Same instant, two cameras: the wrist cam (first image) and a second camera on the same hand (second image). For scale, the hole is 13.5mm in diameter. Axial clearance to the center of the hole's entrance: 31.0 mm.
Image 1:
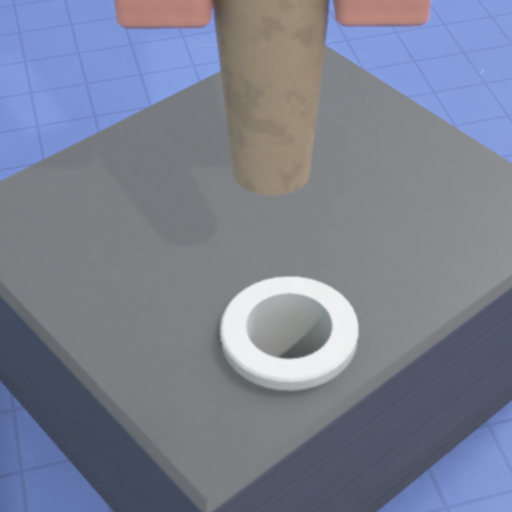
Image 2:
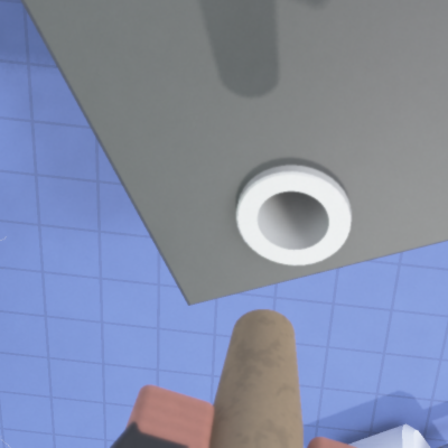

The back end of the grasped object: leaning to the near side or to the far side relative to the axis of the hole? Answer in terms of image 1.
Far side

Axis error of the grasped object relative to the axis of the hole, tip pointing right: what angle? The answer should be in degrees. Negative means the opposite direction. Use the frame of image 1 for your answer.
-1

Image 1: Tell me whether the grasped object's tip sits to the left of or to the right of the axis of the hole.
Left

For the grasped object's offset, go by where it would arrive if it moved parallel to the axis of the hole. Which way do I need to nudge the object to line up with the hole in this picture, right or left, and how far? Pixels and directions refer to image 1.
Right, 2 mm
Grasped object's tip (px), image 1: (271, 173)
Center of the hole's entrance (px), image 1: (289, 325)
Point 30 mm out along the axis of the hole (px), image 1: (288, 177)
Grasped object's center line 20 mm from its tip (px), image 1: (271, 27)
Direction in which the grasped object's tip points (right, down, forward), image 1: [-0.02, 0.72, 0.69]
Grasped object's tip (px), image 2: (263, 335)
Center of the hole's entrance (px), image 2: (293, 221)
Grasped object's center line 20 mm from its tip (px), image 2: (256, 424)
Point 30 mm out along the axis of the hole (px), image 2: (278, 333)
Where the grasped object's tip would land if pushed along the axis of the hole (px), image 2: (281, 218)
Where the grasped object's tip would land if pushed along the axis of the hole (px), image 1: (274, 327)
